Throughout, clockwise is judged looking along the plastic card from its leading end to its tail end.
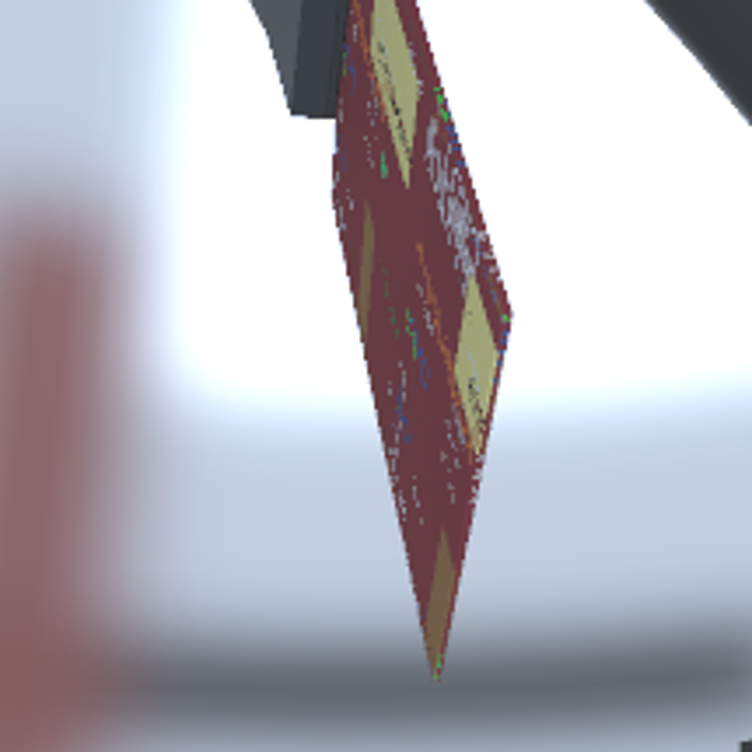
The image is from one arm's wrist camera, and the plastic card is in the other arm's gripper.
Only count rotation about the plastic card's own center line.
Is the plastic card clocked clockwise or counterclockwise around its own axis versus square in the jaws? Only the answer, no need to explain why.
counterclockwise
